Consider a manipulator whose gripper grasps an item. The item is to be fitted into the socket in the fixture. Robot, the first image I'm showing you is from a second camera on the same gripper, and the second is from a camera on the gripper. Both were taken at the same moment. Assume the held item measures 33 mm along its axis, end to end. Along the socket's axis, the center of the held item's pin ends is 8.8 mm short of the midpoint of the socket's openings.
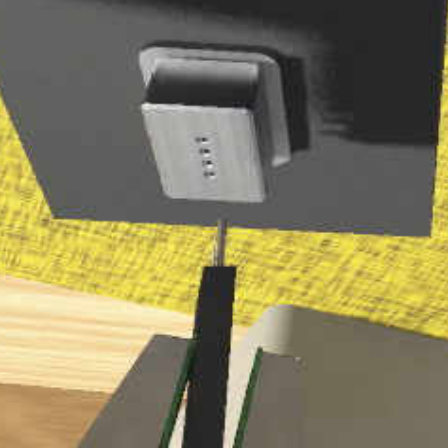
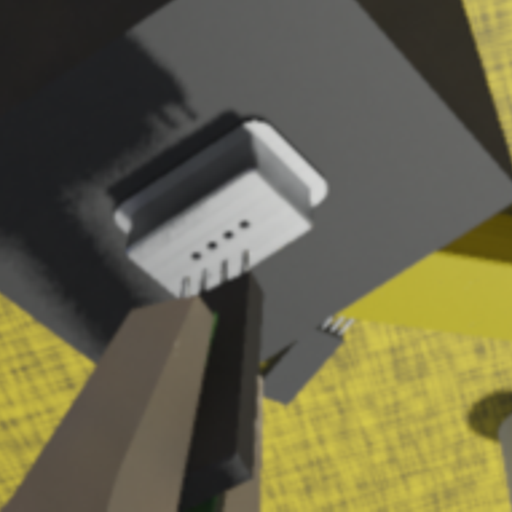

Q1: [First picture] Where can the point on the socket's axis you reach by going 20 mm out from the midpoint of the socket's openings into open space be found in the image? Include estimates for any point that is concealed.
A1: (164, 317)
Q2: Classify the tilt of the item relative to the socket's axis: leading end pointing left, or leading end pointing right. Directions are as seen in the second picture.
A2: right
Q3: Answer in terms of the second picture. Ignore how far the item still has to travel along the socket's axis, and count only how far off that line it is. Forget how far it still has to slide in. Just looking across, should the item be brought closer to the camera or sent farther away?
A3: farther away
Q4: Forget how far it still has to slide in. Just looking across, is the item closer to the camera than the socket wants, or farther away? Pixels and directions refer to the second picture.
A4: closer
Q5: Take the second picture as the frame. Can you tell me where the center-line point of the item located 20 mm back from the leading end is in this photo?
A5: (200, 390)
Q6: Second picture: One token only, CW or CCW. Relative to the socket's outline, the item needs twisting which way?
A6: CCW
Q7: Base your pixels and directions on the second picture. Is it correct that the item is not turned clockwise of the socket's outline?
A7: No
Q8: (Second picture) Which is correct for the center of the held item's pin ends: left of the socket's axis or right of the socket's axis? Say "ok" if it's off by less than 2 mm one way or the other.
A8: ok
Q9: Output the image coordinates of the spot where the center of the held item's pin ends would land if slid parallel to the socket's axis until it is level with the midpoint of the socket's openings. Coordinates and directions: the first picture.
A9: (235, 170)
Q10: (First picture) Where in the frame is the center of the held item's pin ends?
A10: (219, 235)
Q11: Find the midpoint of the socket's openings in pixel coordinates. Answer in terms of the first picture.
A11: (205, 157)
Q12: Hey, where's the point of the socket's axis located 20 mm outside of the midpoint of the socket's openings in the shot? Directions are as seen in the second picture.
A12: (212, 369)
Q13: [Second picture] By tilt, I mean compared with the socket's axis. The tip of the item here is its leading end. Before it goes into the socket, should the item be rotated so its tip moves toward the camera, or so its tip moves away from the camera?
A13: It should be rotated so its tip moves toward the camera.
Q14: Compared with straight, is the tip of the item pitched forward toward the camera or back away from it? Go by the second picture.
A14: The tip is pitched back away from the camera.
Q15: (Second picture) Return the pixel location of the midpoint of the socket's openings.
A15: (220, 240)
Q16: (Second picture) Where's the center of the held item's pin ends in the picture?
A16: (216, 266)
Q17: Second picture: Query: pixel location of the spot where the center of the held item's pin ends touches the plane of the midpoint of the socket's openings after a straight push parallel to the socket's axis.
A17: (219, 215)
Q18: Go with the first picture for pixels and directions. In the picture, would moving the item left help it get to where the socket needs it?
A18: Yes
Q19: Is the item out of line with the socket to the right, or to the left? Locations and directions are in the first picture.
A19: right
